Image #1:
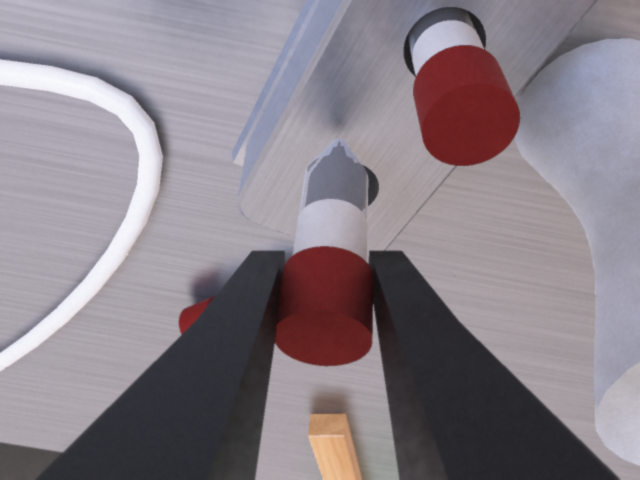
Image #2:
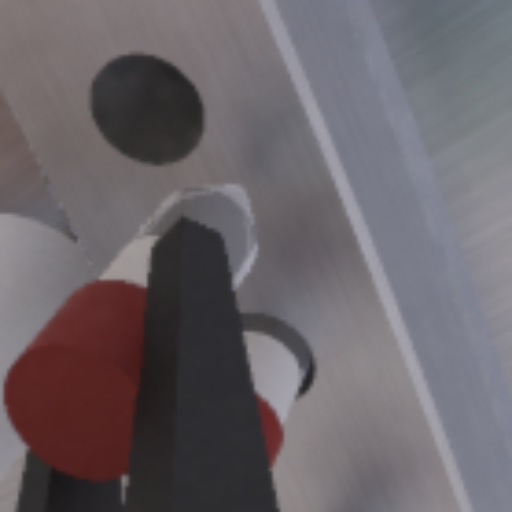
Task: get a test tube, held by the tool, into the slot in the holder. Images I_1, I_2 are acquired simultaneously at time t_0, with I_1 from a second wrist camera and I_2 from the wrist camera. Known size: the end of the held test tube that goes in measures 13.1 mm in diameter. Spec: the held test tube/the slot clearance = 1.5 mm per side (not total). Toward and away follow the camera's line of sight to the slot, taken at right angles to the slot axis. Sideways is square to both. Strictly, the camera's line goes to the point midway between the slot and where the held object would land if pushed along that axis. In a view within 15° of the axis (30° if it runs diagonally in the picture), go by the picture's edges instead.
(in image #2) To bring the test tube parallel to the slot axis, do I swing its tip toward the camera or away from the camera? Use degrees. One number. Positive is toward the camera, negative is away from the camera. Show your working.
If it were straight, the test tube would be seen about 35° from end-on
It's seen about 31° from end-on
Its tail end leans 35 - 31 = 4° toward the camera, so its tip points away from the camera
So: 4
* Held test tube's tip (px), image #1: (339,144)
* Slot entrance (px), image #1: (345,188)
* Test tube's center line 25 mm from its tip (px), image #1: (332,225)
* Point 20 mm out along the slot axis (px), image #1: (348,246)
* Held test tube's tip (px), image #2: (234,196)
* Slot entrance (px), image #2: (146,110)
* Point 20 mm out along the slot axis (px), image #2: (84,183)
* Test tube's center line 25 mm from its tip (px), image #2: (167,288)
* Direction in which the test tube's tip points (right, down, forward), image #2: [0.37, -0.51, 0.78]
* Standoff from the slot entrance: 4.0 mm
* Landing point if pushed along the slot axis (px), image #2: (244,181)
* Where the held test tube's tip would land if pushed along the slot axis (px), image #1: (338,134)
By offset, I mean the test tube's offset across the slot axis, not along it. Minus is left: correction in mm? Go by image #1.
1.1 mm
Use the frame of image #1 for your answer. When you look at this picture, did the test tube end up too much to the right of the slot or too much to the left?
left
